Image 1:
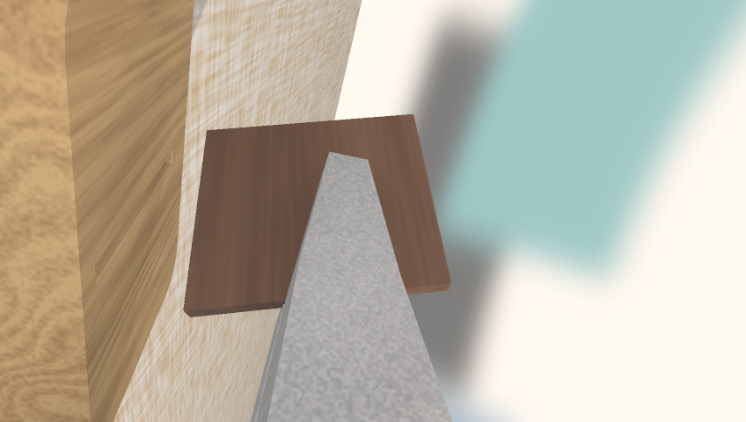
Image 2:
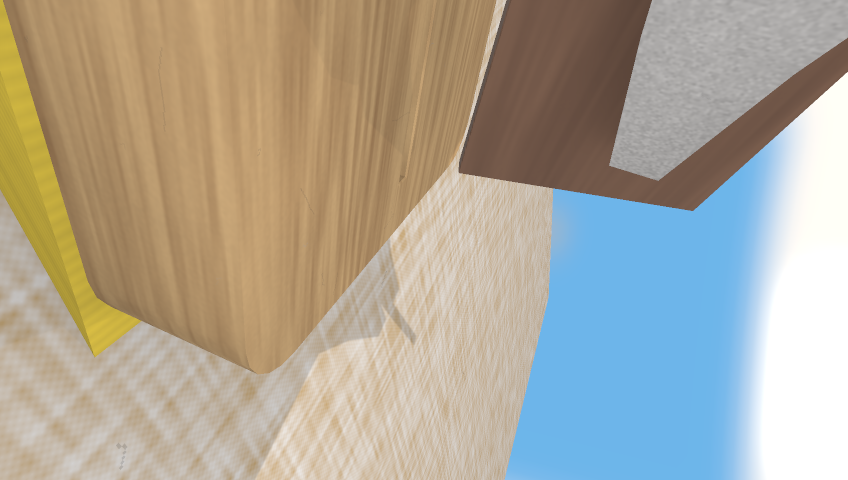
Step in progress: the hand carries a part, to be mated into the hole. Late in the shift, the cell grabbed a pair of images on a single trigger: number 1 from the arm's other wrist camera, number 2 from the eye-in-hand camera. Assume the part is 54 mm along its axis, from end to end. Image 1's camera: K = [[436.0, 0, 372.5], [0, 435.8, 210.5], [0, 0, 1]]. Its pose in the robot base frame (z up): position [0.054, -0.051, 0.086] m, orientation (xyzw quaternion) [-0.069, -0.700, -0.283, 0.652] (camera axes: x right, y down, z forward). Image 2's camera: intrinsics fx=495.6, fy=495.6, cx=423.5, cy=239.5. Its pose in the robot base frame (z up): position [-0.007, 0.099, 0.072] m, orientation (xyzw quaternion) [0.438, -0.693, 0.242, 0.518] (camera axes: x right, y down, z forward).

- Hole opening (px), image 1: (142, 203)
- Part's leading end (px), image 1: (198, 213)
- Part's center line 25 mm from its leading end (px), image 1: (306, 203)
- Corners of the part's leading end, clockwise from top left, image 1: (206, 130), (210, 139), (189, 317), (182, 311)
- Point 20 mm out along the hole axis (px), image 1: (233, 218)
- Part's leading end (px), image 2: (483, 83)
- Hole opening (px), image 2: (421, 65)
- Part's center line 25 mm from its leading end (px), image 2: (617, 106)
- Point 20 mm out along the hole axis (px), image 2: (525, 95)
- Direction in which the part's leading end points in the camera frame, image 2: [-0.99, -0.15, -0.05]
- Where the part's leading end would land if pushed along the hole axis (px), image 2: (421, 65)
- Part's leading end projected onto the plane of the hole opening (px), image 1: (142, 203)
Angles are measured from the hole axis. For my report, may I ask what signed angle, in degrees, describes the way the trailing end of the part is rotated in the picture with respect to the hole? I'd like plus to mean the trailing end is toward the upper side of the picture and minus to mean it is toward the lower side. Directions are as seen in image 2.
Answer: +6°
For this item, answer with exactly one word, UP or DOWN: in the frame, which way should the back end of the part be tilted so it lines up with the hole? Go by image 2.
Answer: DOWN
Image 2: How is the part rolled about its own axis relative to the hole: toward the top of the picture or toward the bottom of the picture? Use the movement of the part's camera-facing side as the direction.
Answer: Down
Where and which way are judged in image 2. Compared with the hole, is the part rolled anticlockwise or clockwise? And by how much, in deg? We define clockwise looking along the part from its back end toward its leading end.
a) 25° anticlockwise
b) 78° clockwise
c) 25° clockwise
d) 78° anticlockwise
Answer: a
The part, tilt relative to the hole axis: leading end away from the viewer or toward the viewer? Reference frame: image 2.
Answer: Toward
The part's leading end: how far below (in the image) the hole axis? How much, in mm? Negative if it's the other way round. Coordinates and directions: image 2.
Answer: 0.0
